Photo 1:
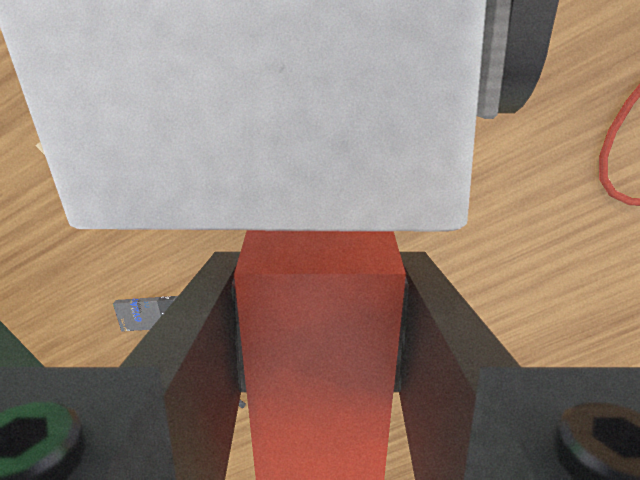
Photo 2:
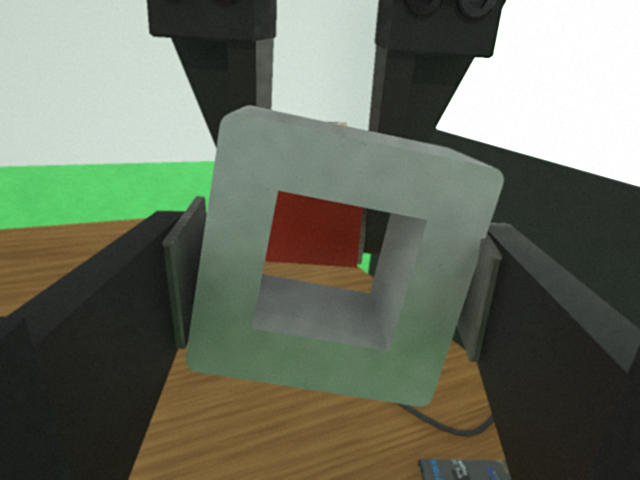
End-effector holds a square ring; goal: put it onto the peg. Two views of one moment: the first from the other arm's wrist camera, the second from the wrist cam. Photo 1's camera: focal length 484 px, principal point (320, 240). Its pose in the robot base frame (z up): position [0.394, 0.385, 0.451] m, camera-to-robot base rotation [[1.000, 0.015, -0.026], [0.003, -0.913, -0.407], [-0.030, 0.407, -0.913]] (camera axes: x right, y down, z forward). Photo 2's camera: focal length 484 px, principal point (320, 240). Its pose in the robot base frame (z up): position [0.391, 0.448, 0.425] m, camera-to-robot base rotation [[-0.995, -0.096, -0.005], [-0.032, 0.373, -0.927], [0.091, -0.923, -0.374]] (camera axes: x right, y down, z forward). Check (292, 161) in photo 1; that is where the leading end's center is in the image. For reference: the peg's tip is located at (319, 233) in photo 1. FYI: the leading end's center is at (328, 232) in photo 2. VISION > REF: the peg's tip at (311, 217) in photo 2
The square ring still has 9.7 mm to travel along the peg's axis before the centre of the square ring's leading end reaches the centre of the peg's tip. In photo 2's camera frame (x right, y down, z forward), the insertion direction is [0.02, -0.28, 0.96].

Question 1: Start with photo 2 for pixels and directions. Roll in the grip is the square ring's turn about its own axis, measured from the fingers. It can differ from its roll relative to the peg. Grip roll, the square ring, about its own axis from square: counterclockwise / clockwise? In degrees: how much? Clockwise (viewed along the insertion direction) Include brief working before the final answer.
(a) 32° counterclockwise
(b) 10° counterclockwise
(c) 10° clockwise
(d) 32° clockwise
Across its leading end, its midline runs from (223, 212) to (428, 251)
Square in the fingers, that would run from (222, 230) to (431, 233)
So it's rolled about 10° clockwise
So: c
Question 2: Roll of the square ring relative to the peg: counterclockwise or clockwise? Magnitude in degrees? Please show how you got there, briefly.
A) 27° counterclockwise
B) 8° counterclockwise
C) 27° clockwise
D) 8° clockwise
Across its leading end, its midline runs from (223, 212) to (428, 251)
Matched to the peg, that would run from (222, 227) to (431, 237)
So it's rolled about 8° clockwise
So: D
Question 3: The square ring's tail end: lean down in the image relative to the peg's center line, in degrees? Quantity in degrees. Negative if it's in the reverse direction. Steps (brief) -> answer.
Leading end at (328, 232)
10 mm back along its center line: (332, 251)
If it were straight, that would be at (327, 249)
The difference has a component of 1.6 px down in the image
At about 6.26 px/mm, that's 1.6 / 6.26 = 0.3 mm
Its tail end leans asin(0.3 / 10) = 2° that way, so its leading end points up in the image
So: 2
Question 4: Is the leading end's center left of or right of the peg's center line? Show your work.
Leading end at (328, 232), peg at (311, 217)
Gap along the axis ≈ 9.7 mm
Pushed straight on, it lands at (328, 218)
Its miss has a component of 16.9 px right
Scale that way ≈ 5.23 px/mm
Offset = 16.9 / 5.23 = 3.2 mm
So: right
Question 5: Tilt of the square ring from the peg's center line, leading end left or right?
left
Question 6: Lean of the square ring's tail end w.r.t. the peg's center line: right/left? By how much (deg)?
right, 4°
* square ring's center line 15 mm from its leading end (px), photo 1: (278, 22)
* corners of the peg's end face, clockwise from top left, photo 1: (254, 201), (385, 201), (405, 274), (234, 274)
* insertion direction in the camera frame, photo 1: [0.00, 0.87, 0.49]
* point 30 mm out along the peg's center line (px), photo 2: (302, 272)
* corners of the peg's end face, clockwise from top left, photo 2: (263, 164), (365, 171), (357, 267), (260, 261)
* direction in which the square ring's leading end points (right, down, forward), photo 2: [-0.04, -0.31, 0.95]
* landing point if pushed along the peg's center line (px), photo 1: (294, 233)
